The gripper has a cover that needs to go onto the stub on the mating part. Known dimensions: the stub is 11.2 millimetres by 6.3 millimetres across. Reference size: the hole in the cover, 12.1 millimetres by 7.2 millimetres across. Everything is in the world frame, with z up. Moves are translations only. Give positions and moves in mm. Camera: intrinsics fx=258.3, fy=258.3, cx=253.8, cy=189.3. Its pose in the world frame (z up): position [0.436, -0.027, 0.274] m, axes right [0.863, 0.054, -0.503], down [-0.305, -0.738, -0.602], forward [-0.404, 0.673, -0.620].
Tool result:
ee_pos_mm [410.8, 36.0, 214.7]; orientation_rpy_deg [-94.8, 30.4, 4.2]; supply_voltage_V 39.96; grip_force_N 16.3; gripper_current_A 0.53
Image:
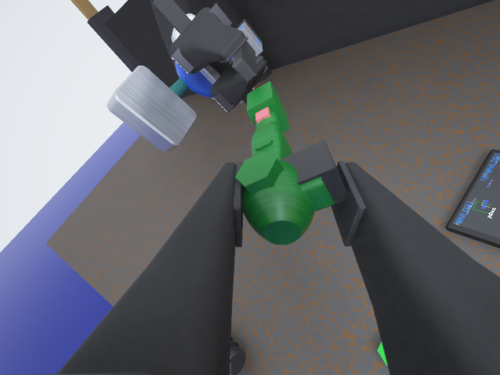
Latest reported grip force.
16.3 N
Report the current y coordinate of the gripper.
36.0 mm
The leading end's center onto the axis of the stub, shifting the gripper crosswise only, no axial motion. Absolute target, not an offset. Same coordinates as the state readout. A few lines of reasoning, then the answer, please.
Now at [410.8, 36.0, 214.7]
Move by [-2.7, 1.0, 18.1]
x: 410.8 - 2.7 = 408.1
y: 36.0 + 1.0 = 37.0
z: 214.7 + 18.1 = 232.8
Answer: [408.1, 37.0, 232.8]
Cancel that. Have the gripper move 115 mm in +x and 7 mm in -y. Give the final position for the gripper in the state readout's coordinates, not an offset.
[525.8, 29.0, 214.7]
